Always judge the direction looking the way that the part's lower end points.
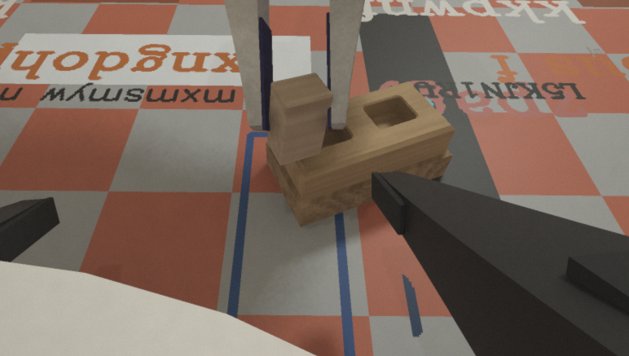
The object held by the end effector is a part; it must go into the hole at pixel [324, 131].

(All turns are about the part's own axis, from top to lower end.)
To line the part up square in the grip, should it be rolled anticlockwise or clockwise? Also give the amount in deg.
30 deg clockwise
